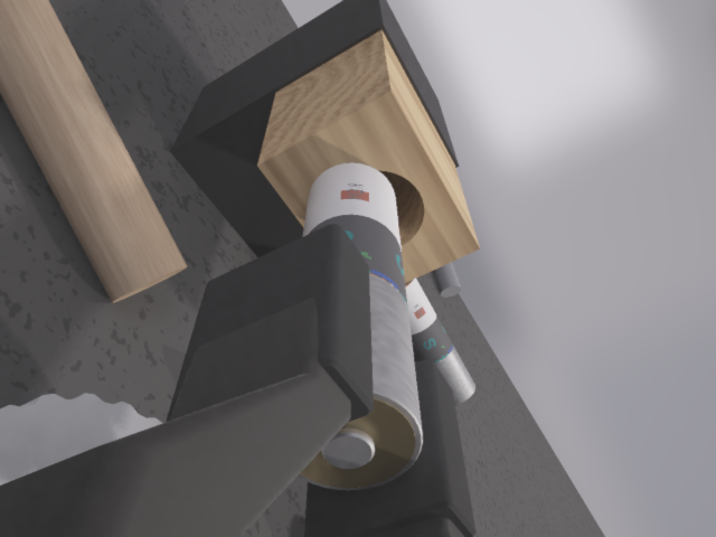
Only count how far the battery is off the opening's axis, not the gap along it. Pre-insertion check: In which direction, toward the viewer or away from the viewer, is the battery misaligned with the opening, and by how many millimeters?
Toward the viewer, 3.3 mm
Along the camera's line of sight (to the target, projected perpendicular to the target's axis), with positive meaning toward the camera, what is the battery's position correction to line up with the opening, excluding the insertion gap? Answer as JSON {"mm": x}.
{"mm": -3.3}
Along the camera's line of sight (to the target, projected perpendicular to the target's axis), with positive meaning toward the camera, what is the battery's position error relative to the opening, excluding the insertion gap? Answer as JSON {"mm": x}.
{"mm": 3.3}
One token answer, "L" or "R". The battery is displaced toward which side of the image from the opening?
L
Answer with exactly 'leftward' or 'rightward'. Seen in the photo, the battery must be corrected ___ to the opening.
rightward
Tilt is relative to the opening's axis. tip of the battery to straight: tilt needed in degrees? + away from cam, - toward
-3°
